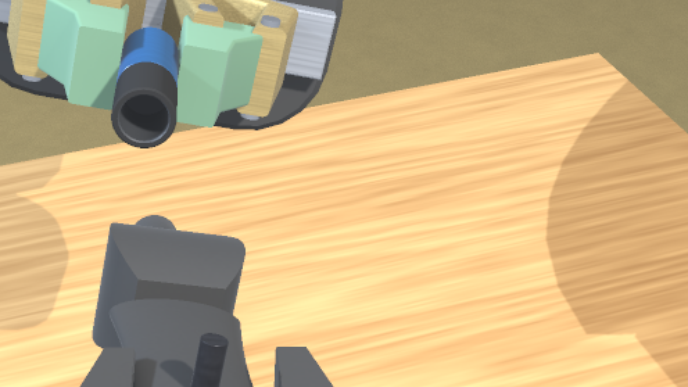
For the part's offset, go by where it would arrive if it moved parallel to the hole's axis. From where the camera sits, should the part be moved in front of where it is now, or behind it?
in front
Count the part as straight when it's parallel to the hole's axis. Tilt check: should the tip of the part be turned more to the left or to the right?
right
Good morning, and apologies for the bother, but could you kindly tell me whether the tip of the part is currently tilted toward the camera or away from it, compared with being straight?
Away
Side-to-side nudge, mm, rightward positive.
-3.3 mm
